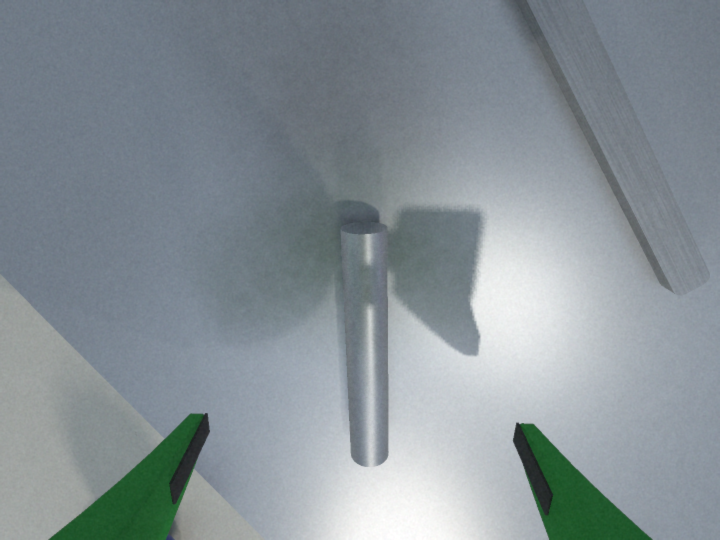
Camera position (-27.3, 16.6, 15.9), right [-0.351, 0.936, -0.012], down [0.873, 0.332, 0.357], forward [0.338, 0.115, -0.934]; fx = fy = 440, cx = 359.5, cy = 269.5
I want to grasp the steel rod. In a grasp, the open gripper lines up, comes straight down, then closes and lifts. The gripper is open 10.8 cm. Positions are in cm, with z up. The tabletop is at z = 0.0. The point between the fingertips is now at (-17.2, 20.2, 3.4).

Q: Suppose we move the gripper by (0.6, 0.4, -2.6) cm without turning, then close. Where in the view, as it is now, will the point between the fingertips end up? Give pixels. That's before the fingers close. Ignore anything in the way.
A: (364, 398)

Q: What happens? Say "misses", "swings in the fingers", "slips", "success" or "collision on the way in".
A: success

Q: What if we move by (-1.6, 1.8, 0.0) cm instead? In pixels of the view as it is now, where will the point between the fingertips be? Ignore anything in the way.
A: (426, 408)

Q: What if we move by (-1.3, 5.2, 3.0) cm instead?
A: (541, 516)

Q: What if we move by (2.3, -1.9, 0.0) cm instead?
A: (290, 458)
